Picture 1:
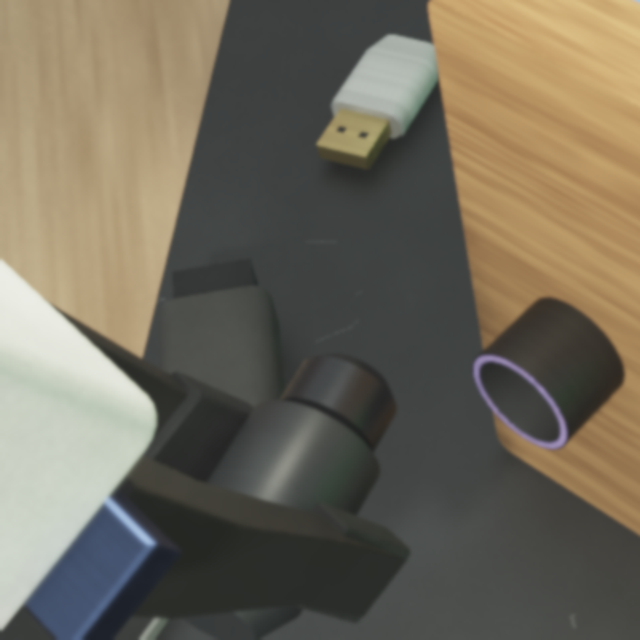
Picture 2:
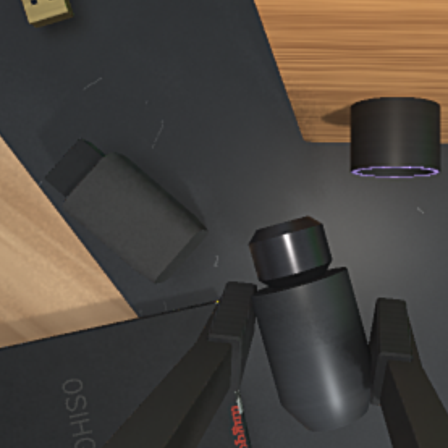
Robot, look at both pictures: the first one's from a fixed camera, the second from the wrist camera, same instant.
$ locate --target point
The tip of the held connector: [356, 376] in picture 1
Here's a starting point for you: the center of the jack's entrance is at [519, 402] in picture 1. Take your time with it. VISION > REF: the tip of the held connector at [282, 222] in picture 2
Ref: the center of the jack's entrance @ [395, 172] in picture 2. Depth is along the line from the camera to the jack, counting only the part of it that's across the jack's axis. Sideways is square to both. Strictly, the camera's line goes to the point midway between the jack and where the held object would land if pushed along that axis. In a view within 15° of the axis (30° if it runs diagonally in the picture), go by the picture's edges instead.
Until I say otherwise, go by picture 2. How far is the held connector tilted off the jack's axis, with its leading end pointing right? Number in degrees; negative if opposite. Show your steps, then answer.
Leading end at [282, 222]
30 mm back along its center line: [317, 347]
If it were straight, that would be at [281, 353]
The difference has a component of 35.0 px right
At about 4.35 px/mm, that's 35.0 / 4.35 = 8.0 mm
Its back end leans asin(8.0 / 30) = 15° that way, so its leading end points left
So: -15
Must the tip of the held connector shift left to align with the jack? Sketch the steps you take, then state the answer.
Leading end at [282, 222], jack at [395, 172]
Gap along the axis ≈ 11.7 mm
Pushed straight in, it lands at [282, 171]
Its miss has a component of 112.4 px left
Scale that way ≈ 4.34 px/mm
Offset = 112.4 / 4.34 = 25.9 mm
So: no
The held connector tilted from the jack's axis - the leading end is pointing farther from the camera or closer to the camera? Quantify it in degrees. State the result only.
3 degrees closer
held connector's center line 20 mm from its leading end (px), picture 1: [298, 473]
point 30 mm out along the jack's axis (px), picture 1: [394, 527]
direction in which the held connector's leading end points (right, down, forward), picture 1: [0.34, -0.72, 0.61]
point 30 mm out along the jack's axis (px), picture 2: [395, 302]
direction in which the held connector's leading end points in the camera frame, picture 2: [-0.26, -0.96, -0.05]
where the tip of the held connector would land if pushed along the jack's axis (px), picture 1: [404, 332]
